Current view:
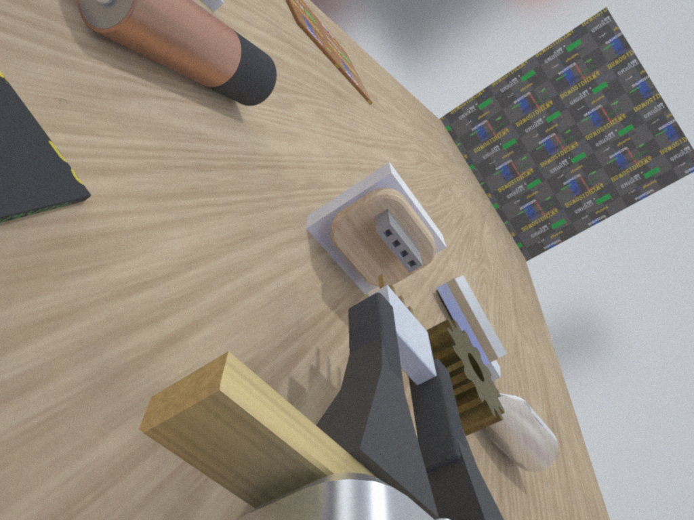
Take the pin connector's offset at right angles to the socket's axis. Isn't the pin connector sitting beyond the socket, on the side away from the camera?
No
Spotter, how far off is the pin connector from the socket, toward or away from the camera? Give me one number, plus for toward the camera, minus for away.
+1.5 mm
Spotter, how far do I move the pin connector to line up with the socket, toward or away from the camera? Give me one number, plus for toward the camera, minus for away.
-1.5 mm
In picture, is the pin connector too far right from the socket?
No
